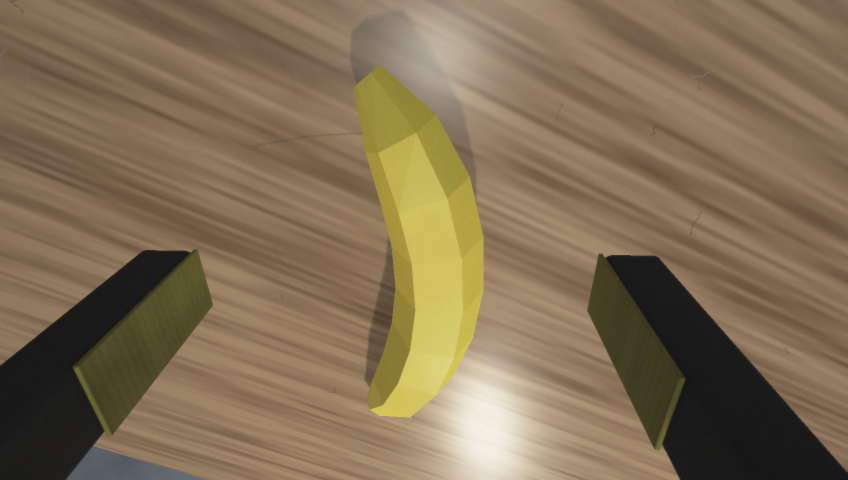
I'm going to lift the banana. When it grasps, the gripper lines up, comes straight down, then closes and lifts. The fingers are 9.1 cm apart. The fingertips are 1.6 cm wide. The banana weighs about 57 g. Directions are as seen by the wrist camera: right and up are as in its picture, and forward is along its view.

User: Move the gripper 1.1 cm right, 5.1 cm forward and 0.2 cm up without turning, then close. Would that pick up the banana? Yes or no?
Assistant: Yes
